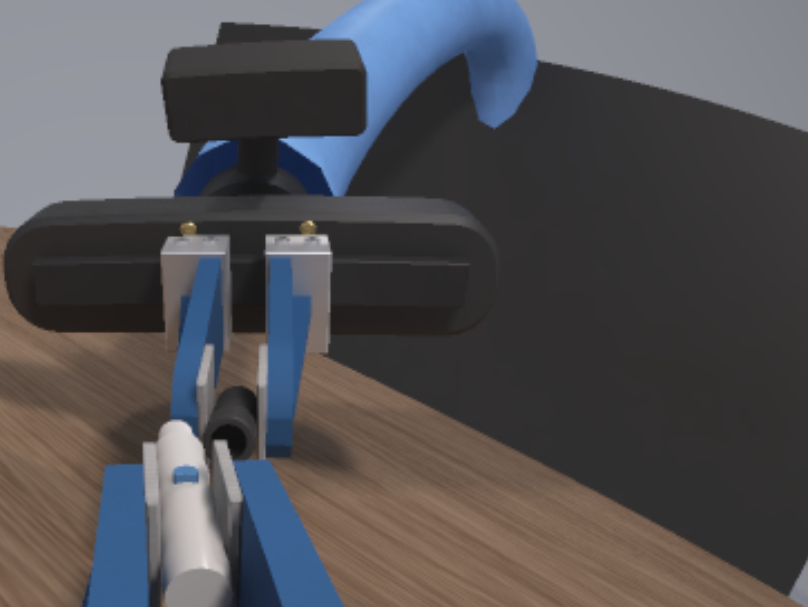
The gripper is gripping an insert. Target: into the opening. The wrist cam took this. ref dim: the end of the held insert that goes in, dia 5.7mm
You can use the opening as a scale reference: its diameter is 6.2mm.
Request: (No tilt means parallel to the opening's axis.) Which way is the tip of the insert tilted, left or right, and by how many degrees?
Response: Left, 11 degrees
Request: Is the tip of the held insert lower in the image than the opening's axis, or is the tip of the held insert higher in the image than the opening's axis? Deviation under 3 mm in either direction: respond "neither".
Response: neither
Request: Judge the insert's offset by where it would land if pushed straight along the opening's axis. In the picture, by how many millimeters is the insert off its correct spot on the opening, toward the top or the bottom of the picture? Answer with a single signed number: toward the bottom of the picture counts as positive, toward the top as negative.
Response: -1.5 mm
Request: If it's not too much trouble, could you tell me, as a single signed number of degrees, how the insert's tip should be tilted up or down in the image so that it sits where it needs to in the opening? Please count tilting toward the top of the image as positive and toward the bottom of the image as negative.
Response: -8°
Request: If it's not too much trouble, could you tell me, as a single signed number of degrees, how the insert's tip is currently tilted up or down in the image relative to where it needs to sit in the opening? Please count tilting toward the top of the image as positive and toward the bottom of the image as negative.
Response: +8°
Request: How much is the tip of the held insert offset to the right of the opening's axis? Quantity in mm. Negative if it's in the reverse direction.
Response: -8.7
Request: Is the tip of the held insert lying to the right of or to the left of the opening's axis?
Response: left
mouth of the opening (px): x=228, y=442
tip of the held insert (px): x=175, y=435
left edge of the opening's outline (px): x=210, y=441
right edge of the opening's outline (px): x=246, y=443
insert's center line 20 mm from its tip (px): x=183, y=489
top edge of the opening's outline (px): x=229, y=424
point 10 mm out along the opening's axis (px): x=224, y=457
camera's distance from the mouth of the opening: 12.6 cm
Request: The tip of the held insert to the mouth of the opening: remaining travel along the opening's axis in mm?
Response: Unclear from nearly end-on: about 0 to 9 mm. A look from the side would settle it.
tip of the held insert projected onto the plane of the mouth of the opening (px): x=178, y=431
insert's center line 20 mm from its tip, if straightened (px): x=156, y=469
